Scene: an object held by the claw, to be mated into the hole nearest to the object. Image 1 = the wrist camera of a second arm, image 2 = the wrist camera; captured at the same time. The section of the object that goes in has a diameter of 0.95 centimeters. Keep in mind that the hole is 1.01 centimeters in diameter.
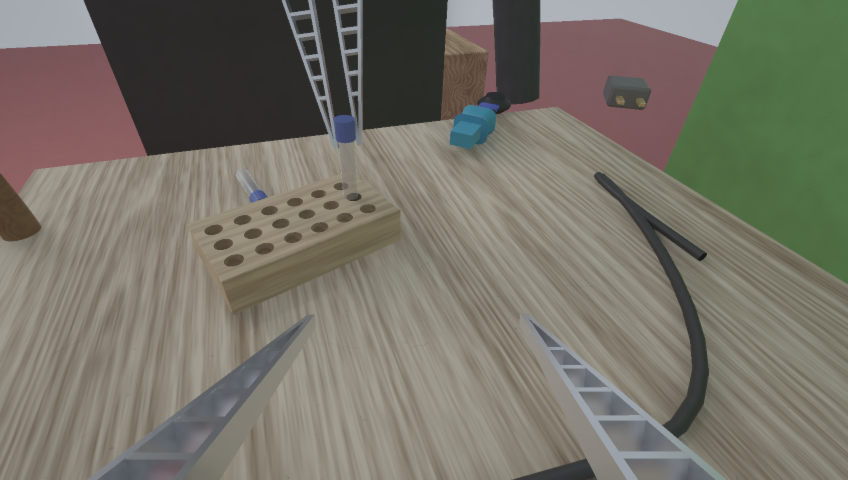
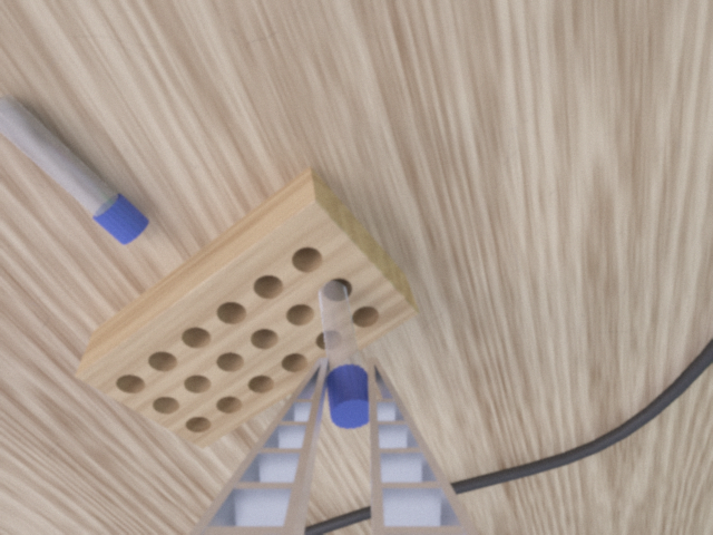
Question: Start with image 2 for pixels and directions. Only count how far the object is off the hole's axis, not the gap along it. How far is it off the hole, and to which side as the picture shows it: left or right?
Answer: 2.0 mm to the left
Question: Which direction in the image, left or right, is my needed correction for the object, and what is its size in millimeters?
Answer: Right, 2.0 mm
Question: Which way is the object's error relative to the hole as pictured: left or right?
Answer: Left
